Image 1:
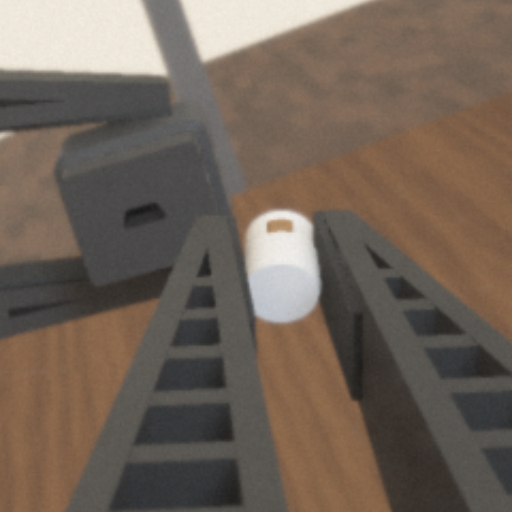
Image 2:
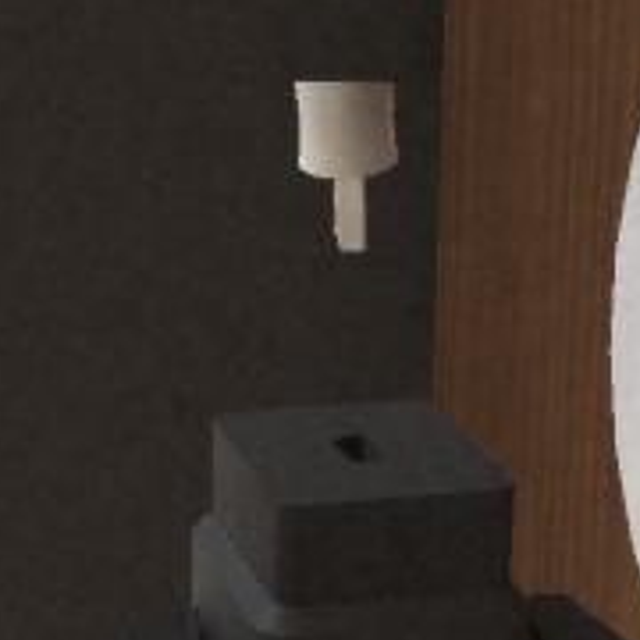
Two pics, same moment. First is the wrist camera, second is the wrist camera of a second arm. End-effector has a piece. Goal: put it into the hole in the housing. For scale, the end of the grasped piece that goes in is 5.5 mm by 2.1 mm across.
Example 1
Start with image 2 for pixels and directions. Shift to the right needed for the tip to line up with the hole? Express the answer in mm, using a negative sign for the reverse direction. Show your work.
Tip at (351, 242), hole at (358, 449)
Gap along the axis ≈ 9.7 mm
Pushed straight in, it lands at (348, 370)
Its miss has a component of 12.0 px to the left
Scale that way ≈ 14.04 px/mm
Offset = 12.0 / 14.04 = 0.9 mm
Answer: 0.9
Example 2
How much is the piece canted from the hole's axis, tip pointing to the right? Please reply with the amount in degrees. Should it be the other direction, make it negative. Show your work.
Tip at (351, 242)
10 mm back along its center line: (345, 106)
If it were straight, that would be at (355, 104)
The difference has a component of 9.1 px to the left
At about 14.05 px/mm, that's 9.1 / 14.05 = 0.6 mm
Its tail end leans asin(0.6 / 10) = 3° that way, so its tip points to the right
Answer: 3
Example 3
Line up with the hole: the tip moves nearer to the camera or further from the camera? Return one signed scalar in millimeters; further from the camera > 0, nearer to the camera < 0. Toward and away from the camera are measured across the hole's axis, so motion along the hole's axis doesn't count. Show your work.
Image 2: tip at (351, 242), hole at (358, 449)
Image 1: tip at (281, 228), hole at (143, 215)
Let g be the gap along the axis, d the offset away from image 2's camera, and s the offset to the right in image 2
s ≈ -0.9 mm
In image 2 it looks 15.1 mm out along the axis: 0.95 g + 0.32 d = 15.1
In image 1 it looks 18.0 mm across the axis (right is positive): 1.0 d + 0.1 s = 18.0
Solving: g = 9.8 mm, d = 18.1 mm
Answer: -18.1
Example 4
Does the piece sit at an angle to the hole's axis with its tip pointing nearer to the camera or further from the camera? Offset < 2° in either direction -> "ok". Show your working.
If it were straight, the piece would be seen about 76° from end-on
It's seen about 72° from end-on
Its tail end leans 76 - 72 = 4° nearer to the camera, so its tip points further from the camera
Answer: further
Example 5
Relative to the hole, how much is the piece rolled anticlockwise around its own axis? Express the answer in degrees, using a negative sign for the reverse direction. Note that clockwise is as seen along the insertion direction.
-14
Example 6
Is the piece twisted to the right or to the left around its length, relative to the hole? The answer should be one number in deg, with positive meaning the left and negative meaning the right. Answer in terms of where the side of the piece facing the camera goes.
14
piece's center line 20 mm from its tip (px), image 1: (280, 263)
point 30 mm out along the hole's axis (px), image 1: (136, 282)
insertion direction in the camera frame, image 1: [0.01, -0.29, 0.96]
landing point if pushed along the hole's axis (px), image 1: (276, 209)
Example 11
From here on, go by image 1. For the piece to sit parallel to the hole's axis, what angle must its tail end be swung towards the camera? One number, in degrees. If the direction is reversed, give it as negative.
-4
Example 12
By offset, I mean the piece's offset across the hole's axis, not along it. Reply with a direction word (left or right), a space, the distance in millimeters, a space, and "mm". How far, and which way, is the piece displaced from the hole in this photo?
right 18.2 mm
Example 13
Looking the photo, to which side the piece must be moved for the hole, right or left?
Left
